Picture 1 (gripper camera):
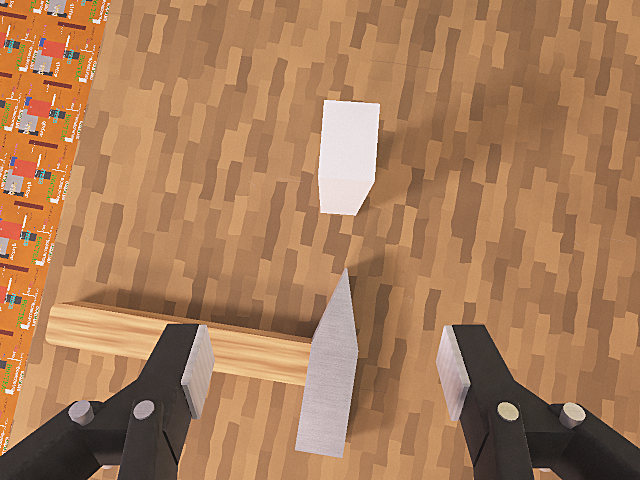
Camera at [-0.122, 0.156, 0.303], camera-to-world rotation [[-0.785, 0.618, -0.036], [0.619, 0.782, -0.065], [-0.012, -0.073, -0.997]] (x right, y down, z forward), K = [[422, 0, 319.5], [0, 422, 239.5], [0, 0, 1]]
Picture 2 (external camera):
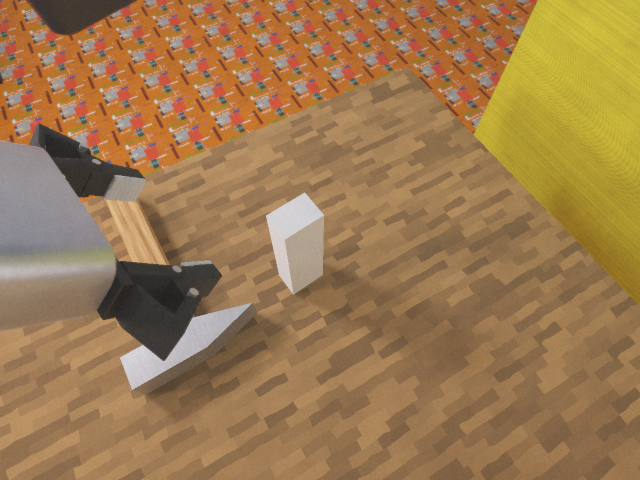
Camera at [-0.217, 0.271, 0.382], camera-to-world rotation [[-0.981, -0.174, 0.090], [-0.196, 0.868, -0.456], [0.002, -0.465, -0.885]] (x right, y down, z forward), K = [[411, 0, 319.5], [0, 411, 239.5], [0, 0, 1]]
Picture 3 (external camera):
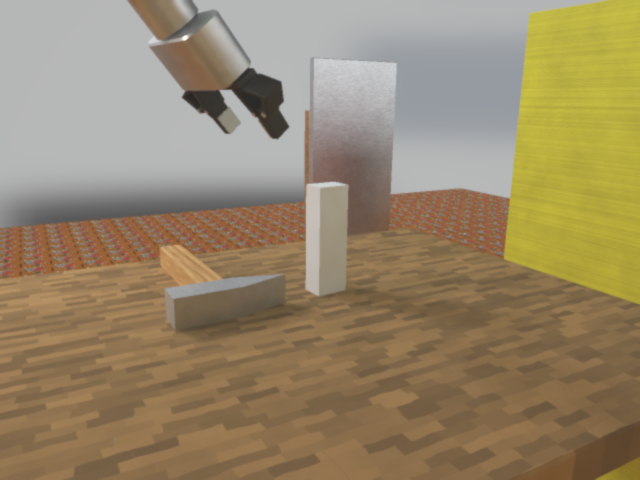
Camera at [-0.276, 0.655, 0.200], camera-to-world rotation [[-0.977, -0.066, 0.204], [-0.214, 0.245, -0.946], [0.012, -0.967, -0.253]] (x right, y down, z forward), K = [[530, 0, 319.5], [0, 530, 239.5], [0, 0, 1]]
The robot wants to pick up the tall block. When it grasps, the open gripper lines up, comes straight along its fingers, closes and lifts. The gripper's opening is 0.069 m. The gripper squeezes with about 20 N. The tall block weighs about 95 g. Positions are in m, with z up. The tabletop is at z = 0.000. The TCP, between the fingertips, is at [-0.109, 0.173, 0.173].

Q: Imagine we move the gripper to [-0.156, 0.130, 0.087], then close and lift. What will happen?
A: It's held firmly, and lifts cleanly.
